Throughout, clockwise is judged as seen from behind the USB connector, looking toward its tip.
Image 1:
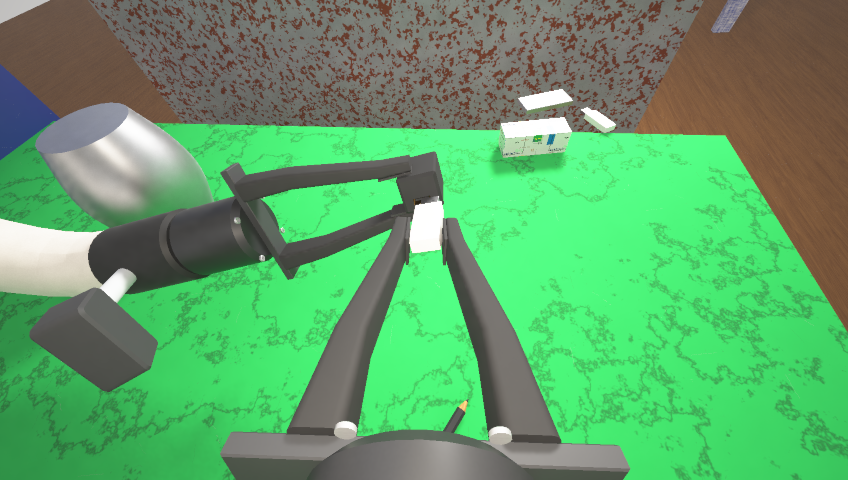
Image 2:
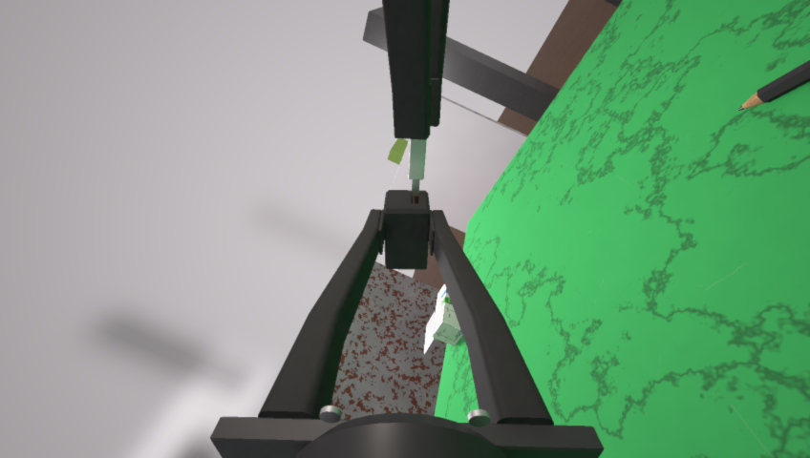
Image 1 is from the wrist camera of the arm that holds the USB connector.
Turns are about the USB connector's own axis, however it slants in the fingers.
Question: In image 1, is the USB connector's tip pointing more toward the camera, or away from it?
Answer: Away
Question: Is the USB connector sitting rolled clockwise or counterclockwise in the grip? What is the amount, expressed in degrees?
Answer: Counterclockwise, 13 deg
